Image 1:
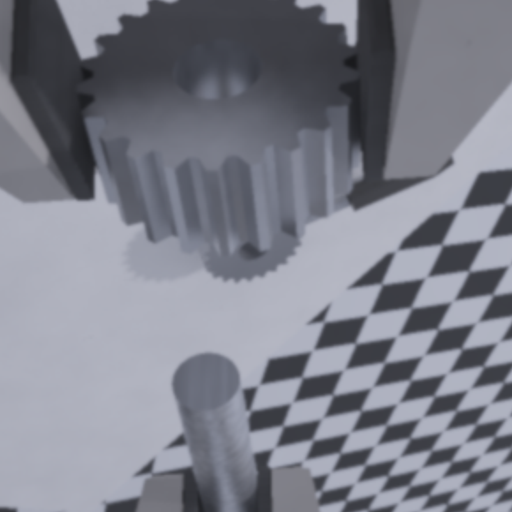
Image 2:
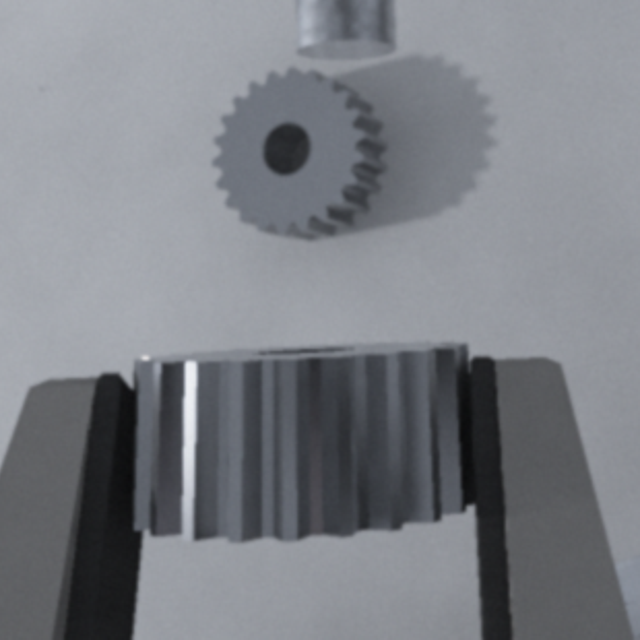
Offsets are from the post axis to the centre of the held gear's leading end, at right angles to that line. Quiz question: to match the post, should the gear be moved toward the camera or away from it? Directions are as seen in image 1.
Toward it
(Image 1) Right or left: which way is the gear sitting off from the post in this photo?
right
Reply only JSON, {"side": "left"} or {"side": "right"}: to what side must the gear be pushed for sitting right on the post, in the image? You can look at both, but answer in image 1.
{"side": "left"}
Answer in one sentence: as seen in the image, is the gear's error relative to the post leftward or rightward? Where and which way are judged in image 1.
Its error is rightward.
